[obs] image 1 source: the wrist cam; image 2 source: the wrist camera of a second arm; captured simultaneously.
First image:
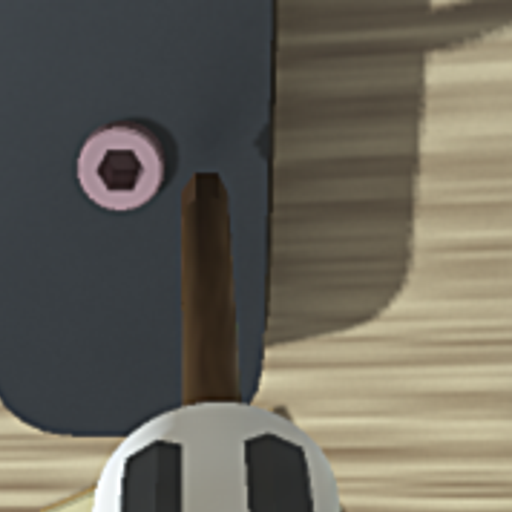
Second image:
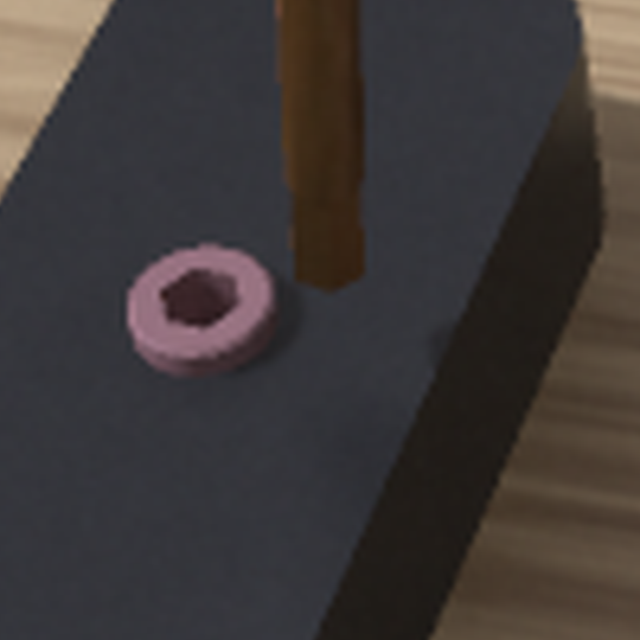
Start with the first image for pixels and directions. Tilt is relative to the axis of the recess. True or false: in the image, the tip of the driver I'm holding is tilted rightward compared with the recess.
False

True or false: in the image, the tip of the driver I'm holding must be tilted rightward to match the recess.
True

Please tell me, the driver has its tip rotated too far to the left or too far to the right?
Too far to the left.

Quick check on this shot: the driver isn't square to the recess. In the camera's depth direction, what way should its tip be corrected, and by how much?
Toward the camera, 5.0°

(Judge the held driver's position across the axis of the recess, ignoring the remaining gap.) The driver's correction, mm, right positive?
-11.4 mm

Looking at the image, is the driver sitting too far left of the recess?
No

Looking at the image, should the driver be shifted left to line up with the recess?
Yes

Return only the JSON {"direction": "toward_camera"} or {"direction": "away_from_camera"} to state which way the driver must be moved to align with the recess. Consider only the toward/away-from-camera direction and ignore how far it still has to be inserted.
{"direction": "away_from_camera"}

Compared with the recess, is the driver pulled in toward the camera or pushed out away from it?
Pulled in

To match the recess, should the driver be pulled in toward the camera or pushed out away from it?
Pushed out
